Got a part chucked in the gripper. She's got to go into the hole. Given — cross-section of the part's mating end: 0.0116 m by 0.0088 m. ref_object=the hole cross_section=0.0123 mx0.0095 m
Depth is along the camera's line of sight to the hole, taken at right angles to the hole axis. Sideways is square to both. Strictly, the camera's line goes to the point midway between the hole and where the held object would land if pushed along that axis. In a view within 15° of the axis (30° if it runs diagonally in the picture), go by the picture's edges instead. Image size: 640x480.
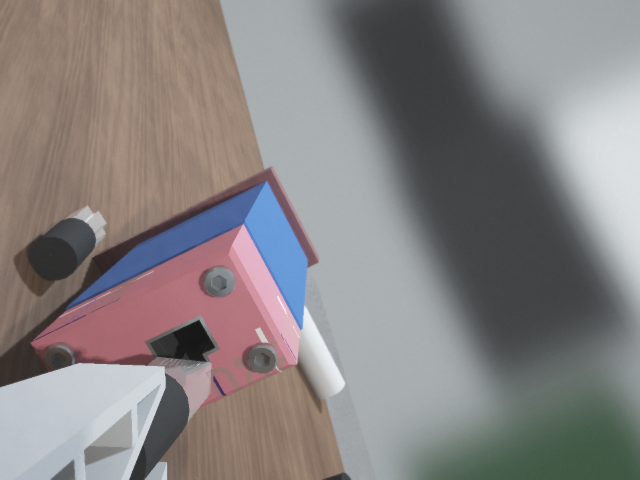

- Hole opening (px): (182, 345)
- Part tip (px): (184, 374)
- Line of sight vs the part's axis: 30°
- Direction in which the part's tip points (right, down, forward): [0.14, -0.16, 0.98]
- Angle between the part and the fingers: 10°
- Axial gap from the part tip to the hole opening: 7 mm
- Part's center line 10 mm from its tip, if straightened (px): (173, 398)
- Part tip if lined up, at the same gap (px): (174, 360)
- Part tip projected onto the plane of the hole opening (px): (191, 358)
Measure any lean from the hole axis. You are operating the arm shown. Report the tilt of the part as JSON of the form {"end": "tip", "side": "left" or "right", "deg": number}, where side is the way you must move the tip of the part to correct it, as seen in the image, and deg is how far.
{"end": "tip", "side": "left", "deg": 10}
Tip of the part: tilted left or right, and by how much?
Right by 10°
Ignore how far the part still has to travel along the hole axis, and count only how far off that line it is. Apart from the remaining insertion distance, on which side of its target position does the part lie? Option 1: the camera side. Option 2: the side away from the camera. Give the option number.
2
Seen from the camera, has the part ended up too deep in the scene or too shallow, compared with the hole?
Too deep
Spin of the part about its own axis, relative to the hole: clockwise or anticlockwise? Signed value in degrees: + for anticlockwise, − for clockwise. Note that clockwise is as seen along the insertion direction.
-29
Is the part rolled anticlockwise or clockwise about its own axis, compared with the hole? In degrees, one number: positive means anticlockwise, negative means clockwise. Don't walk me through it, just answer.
-29
